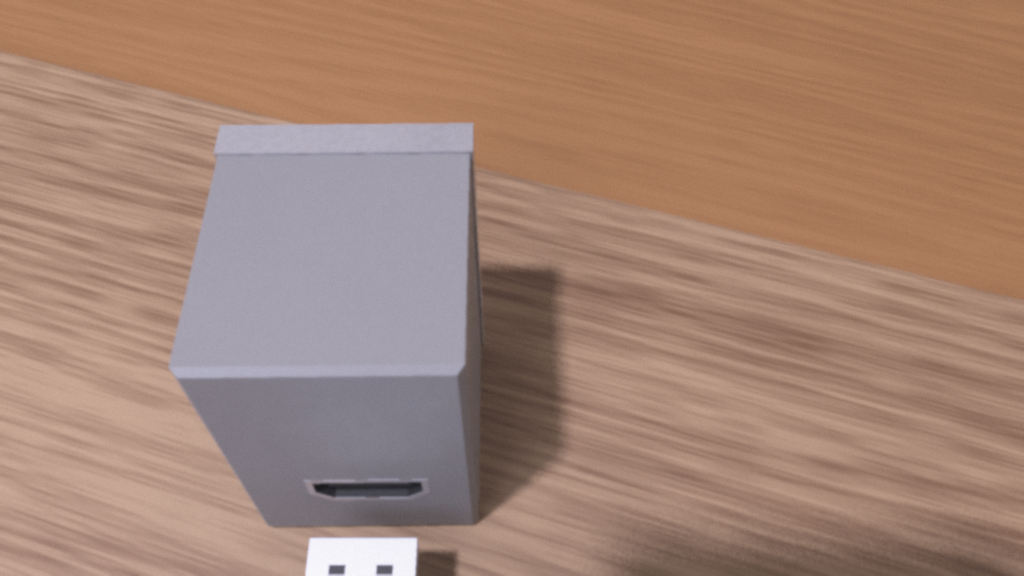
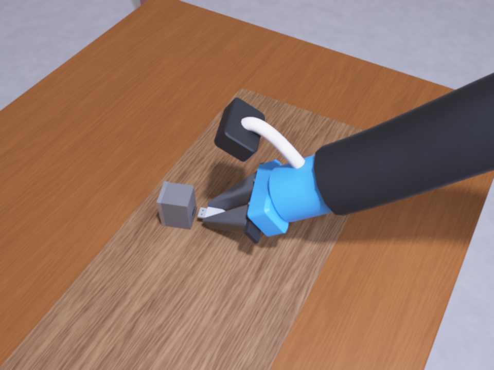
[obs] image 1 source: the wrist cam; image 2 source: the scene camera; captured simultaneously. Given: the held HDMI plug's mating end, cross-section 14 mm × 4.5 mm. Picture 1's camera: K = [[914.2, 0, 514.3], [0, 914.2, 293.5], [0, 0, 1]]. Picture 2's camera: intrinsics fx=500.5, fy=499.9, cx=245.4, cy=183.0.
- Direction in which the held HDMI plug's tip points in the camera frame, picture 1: [0.00, -0.85, 0.53]
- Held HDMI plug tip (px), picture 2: [198, 212]
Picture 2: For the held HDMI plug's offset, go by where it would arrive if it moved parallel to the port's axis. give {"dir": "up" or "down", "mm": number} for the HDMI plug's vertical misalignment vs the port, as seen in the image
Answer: {"dir": "down", "mm": 0.7}
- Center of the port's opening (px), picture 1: [368, 489]
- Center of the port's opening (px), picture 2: [193, 211]
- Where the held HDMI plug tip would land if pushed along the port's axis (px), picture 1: [370, 493]
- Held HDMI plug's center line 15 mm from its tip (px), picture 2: [210, 214]
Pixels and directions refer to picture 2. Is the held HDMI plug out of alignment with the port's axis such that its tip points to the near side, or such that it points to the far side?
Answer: Near side
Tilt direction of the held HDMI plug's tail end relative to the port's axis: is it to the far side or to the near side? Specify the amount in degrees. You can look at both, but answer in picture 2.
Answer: Far side, 1.8°
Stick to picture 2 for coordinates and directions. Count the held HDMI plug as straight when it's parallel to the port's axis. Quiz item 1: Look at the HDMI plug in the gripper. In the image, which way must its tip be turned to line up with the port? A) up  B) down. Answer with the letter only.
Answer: B
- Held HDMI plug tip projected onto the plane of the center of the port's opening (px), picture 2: [193, 212]
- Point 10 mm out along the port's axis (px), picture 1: [362, 562]
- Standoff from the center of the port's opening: 6.9 mm
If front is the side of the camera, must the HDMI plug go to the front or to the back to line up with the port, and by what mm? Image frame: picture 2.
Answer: To the front, 0.9 mm.
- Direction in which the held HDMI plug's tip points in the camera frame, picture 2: [-0.98, -0.17, 0.09]
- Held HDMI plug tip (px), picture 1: [366, 541]
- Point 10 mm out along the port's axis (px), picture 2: [201, 212]
